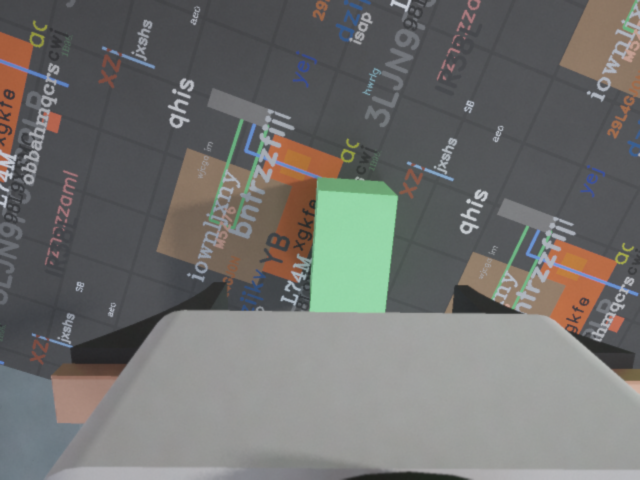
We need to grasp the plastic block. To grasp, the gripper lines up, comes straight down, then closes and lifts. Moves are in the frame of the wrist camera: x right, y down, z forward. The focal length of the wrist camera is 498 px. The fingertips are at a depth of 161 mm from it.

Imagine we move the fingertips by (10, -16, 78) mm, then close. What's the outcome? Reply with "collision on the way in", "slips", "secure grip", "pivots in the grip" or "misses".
secure grip
